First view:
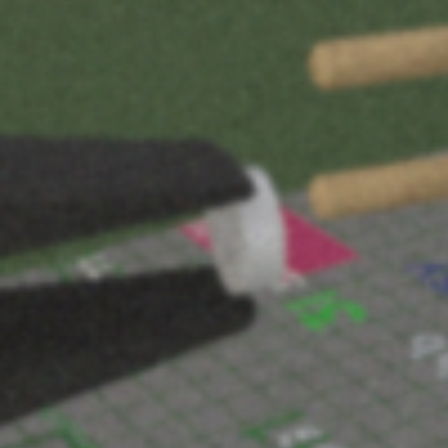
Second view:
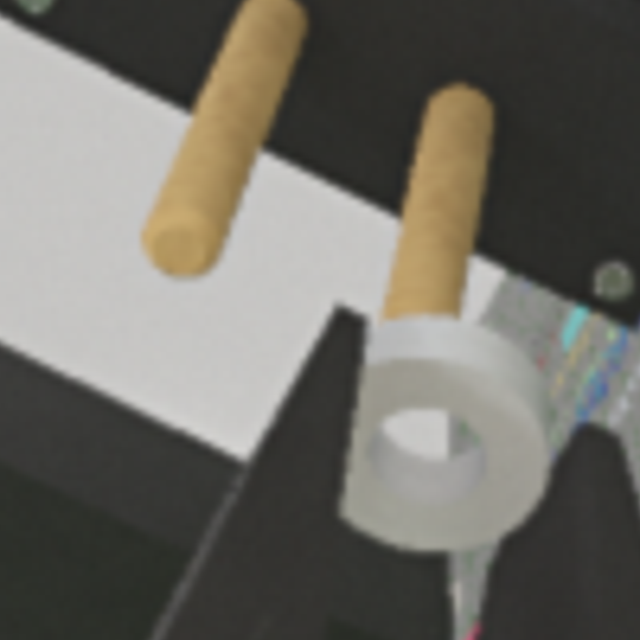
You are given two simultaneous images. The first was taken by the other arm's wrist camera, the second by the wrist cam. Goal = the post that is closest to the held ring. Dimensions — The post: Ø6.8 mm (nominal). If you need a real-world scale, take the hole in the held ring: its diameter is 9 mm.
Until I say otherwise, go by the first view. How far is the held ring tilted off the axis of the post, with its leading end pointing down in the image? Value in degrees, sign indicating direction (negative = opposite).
0.0
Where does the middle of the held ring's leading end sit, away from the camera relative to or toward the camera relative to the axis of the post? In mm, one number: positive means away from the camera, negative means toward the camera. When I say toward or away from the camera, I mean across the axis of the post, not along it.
-2
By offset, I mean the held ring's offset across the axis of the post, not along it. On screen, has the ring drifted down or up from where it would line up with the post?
Down
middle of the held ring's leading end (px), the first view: (264, 227)
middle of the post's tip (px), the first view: (314, 199)
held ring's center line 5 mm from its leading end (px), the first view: (233, 232)
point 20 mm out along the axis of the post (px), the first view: (190, 220)
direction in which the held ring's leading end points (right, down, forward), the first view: [0.93, -0.19, 0.32]
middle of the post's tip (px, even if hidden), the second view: (411, 364)
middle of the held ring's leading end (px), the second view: (435, 411)
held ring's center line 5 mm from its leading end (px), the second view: (429, 449)
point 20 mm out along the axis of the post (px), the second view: (383, 512)
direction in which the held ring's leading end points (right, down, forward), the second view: [0.00, -0.37, 0.93]
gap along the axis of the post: 9 mm
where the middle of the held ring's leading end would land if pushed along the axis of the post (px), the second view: (446, 346)
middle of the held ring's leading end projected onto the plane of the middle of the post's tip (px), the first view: (322, 217)
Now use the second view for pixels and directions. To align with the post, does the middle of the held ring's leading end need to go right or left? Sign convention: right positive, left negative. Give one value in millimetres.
-3
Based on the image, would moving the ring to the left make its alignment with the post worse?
No
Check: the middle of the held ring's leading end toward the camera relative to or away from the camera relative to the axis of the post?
toward
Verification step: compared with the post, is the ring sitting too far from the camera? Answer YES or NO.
NO
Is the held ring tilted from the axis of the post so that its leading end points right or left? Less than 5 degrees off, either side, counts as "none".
none
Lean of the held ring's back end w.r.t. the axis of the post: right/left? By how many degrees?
0.0 degrees
